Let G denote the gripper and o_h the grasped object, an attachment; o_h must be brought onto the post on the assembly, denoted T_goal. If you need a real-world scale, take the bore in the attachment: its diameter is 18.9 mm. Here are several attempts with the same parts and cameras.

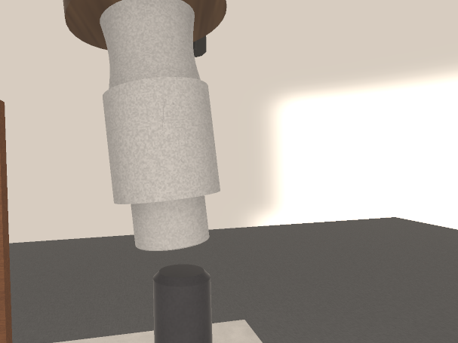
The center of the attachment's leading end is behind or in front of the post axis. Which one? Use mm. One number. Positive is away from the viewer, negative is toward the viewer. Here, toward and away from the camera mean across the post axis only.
-3.6

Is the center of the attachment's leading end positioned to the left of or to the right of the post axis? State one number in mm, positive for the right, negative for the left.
-2.6

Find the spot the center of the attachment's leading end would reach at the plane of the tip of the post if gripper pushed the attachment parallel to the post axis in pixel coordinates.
[173, 274]

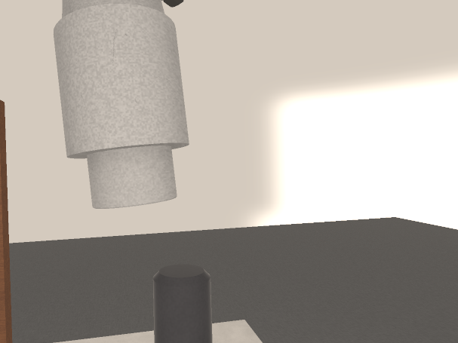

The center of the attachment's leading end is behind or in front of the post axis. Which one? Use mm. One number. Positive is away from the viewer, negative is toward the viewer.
-14.7

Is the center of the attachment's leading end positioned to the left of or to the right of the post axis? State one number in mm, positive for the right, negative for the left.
-13.1

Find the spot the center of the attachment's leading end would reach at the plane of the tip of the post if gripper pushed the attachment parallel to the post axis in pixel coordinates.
[137, 288]

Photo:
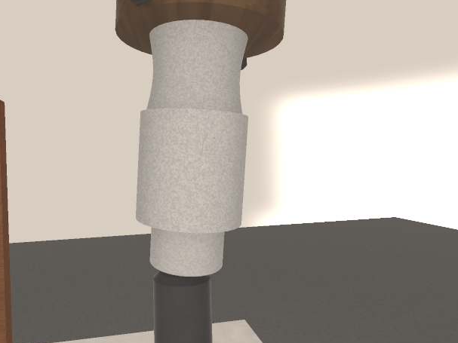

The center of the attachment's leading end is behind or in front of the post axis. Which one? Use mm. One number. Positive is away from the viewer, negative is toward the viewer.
-1.1

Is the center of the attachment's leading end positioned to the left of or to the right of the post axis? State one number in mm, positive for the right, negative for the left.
1.5

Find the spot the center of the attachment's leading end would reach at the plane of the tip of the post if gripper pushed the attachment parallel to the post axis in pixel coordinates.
[186, 271]

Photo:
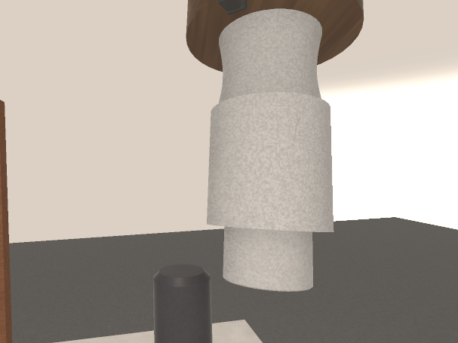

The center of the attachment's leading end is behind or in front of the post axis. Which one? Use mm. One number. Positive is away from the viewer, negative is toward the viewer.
-14.2

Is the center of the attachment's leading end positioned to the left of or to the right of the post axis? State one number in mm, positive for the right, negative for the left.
24.4

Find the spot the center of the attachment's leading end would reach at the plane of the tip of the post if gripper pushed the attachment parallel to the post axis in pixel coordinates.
[266, 287]

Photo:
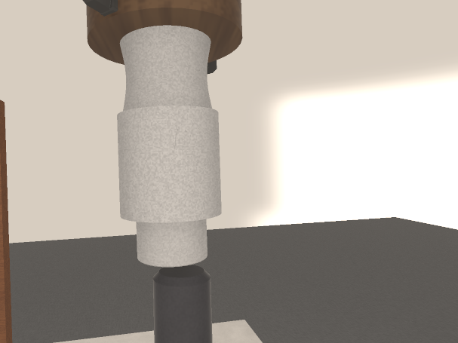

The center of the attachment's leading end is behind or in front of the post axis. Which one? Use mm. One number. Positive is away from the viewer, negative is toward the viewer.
2.3

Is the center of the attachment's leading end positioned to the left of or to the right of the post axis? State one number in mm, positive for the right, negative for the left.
-2.8

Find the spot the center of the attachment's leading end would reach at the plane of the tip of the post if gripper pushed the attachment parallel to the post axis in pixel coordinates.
[172, 268]

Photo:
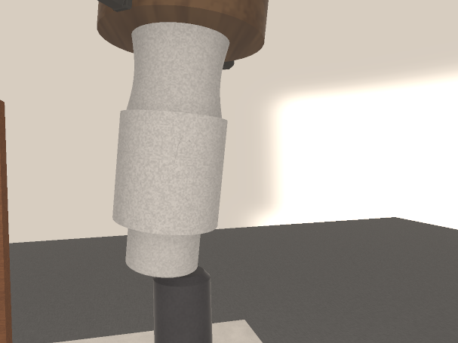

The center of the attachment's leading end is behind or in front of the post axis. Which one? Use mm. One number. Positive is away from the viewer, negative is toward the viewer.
-0.2

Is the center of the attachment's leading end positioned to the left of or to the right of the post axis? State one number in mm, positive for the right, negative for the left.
-6.3

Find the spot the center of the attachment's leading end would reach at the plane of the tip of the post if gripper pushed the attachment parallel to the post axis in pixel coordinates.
[161, 271]
